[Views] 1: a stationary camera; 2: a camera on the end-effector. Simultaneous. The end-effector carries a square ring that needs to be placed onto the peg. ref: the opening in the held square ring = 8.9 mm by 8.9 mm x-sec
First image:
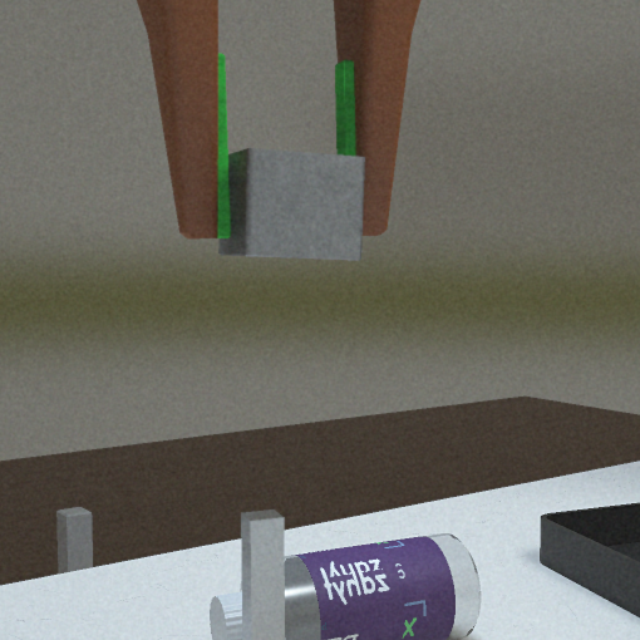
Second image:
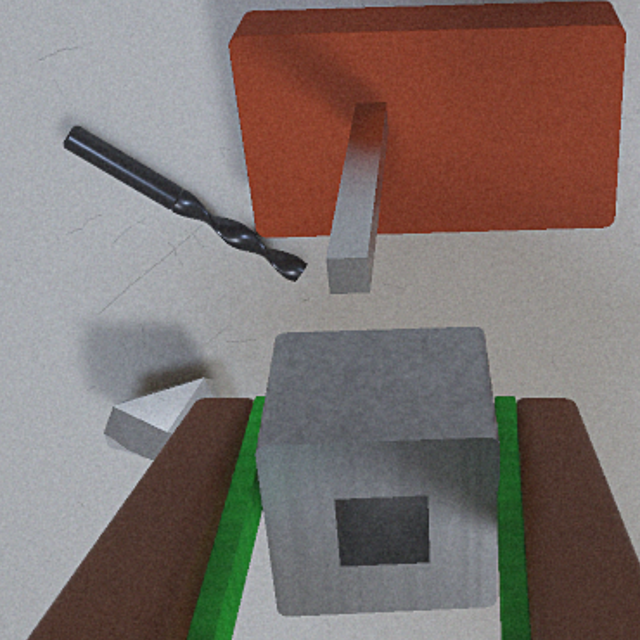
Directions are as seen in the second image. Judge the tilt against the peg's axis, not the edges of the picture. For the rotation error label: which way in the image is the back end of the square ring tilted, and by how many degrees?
Right, 2°
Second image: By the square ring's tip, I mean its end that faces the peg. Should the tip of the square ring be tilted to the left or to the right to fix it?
The tip should be tilted to the right.
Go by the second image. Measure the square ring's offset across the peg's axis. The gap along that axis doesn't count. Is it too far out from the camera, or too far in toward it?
Too far in toward the camera, 10.7 mm.
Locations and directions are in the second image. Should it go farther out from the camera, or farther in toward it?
Farther out from the camera, 10.7 mm.
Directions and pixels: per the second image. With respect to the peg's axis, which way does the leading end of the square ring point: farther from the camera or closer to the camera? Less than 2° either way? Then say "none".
none
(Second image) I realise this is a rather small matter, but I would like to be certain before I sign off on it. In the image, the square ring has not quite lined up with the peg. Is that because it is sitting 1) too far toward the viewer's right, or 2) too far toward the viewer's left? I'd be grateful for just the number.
1
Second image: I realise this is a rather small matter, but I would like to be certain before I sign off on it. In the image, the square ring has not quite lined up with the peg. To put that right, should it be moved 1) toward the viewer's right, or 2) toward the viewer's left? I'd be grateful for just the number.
2
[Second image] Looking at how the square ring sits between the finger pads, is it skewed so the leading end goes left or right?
left
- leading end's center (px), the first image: (288, 257)
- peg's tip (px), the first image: (262, 515)
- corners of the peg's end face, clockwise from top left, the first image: (240, 512), (273, 509), (284, 517), (250, 521)
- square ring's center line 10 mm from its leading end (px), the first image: (289, 205)
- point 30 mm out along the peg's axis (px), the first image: (260, 354)
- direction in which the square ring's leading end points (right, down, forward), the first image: [-0.04, 1.00, 0.07]
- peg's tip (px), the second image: (348, 276)
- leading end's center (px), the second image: (384, 411)
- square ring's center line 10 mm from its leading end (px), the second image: (383, 469)
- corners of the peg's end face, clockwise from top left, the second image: (325, 258), (367, 257), (370, 292), (329, 294)
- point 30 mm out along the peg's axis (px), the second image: (331, 389)
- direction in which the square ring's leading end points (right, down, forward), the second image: [-0.06, -0.54, 0.84]
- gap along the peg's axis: 0.0476 m
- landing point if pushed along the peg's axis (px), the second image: (398, 220)
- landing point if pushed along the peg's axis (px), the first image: (290, 499)
